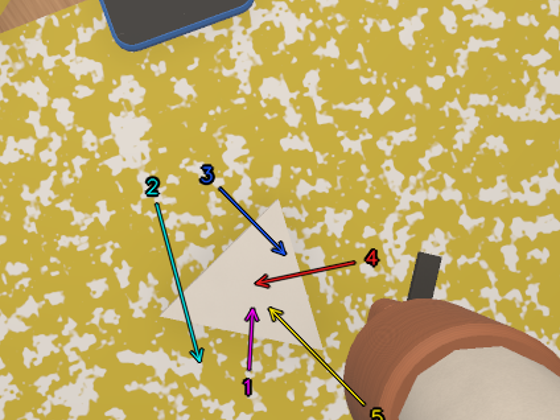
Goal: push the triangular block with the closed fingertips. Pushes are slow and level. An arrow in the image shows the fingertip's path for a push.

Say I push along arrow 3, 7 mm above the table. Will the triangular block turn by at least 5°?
Yes.
